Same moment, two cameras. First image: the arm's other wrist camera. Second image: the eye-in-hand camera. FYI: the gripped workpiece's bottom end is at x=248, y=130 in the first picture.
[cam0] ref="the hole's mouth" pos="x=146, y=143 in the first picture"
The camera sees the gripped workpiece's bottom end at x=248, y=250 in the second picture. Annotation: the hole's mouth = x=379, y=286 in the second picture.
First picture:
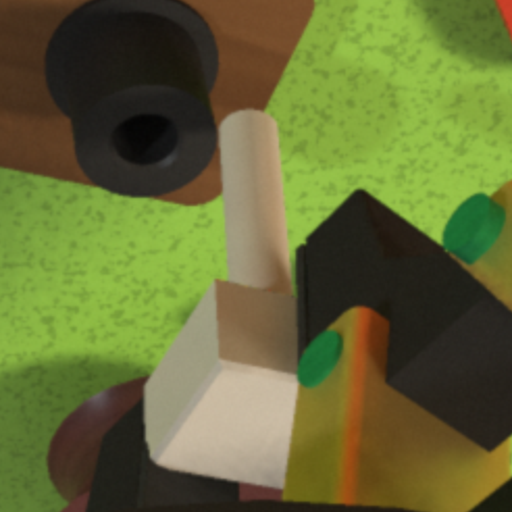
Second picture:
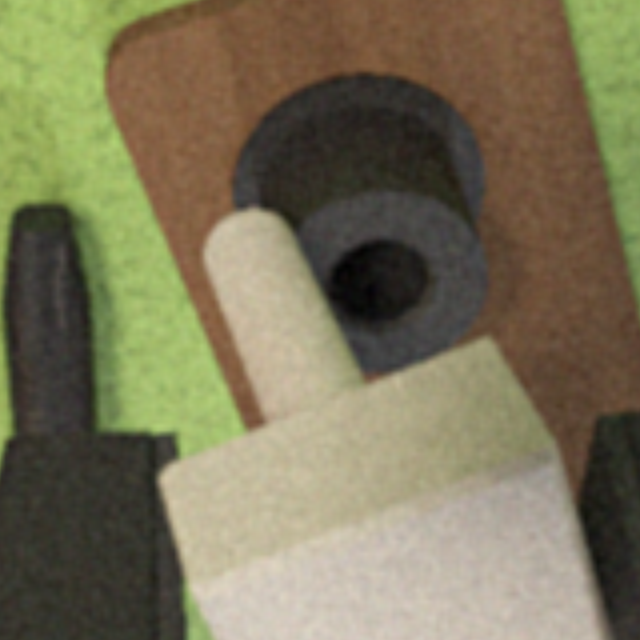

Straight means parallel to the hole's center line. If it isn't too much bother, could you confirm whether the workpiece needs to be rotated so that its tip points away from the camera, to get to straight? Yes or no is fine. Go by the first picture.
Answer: Yes
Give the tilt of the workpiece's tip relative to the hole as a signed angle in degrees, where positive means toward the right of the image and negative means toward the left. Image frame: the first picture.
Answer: +7°
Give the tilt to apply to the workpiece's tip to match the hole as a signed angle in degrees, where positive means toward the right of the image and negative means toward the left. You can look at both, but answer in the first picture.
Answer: -7°
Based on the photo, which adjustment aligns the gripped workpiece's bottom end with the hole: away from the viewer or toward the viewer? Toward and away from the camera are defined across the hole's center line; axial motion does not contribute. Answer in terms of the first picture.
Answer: away
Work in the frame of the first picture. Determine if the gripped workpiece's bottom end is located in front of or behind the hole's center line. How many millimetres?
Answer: in front, 1.8 mm
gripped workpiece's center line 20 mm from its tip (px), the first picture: x=260, y=291
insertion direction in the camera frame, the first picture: [-0.17, -0.70, 0.70]
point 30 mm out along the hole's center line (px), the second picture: x=450, y=608
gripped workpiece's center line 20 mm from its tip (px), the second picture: x=333, y=442
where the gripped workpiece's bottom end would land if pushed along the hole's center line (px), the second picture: x=246, y=221
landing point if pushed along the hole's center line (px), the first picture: x=242, y=107
